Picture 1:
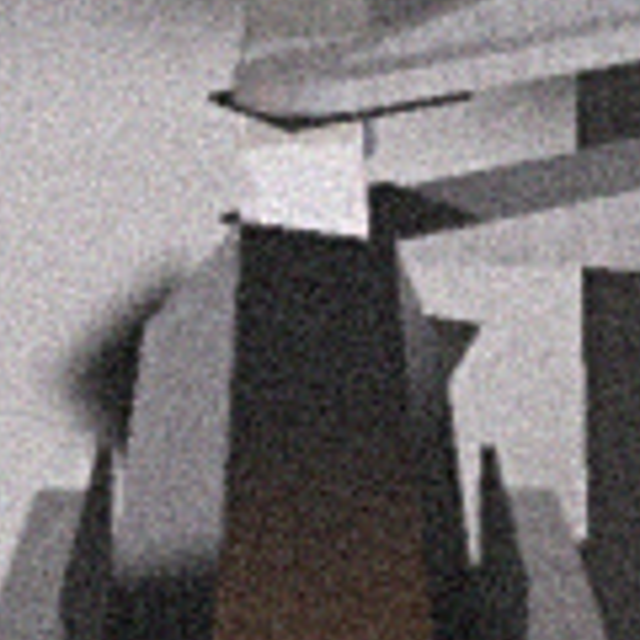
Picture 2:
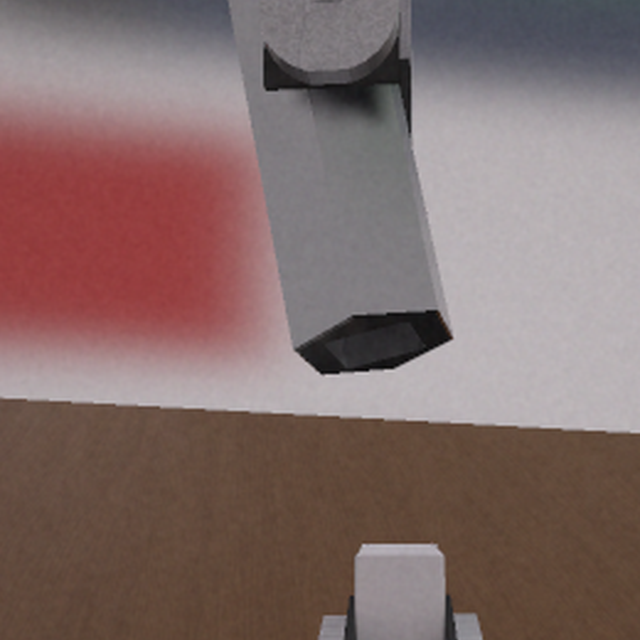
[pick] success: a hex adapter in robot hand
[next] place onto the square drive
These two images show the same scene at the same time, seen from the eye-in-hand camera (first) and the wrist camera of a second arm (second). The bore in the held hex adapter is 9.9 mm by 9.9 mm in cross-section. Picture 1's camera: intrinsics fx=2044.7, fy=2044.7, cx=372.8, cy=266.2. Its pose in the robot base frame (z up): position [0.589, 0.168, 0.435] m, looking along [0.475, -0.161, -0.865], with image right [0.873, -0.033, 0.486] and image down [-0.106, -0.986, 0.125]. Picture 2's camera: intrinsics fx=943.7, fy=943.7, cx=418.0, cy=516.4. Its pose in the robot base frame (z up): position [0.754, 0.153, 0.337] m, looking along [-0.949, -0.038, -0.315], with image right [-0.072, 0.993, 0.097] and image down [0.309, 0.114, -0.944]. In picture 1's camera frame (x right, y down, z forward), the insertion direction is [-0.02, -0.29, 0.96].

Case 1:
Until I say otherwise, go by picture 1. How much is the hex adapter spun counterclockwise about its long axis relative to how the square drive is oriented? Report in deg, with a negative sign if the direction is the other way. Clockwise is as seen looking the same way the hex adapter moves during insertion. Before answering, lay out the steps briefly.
Across its leading end, its midline runs from (154, 326) to (437, 364)
Matched to the square drive, that would run from (154, 355) to (440, 335)
So it's rolled about 13° clockwise
Answer: -13
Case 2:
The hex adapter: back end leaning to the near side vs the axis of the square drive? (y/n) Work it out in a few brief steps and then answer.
If it were straight, the hex adapter would be seen about 19° from end-on
It's seen about 30° from end-on
Its back end leans 30 - 19 = 11° to the far side, so its leading end points to the near side
Answer: No
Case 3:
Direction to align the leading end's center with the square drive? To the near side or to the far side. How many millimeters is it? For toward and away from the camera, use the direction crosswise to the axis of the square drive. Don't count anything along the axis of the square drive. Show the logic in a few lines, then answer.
Picture 1: leading end at (297, 345), square drive at (302, 210)
Picture 2: leading end at (376, 346), square drive at (399, 548)
Let g be the gap along the axis, d the offset away from picture 1's camera, and s the offset to the right in picture 1
s ≈ 0.1 mm
In picture 1 it looks 8.5 mm out along the axis: 0.27 g + 0.96 d = 8.5
In picture 2 it looks 23.2 mm out along the axis: 0.99 g - 0.02 d + 0.14 s = 23.2
Solving: g = 23.5 mm, d = 2.3 mm
Answer: 2.3 mm to the near side
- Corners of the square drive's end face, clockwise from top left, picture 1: (245, 163), (351, 155), (359, 257), (254, 265)
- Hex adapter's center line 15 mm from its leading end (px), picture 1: (296, 475)
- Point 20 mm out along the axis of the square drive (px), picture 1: (298, 292)
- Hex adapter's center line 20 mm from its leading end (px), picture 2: (344, 187)
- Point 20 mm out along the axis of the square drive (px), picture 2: (397, 374)
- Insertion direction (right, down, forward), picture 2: [0.02, 0.98, -0.17]
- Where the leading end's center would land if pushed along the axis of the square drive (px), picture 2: (377, 549)
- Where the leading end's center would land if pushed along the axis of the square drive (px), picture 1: (302, 241)
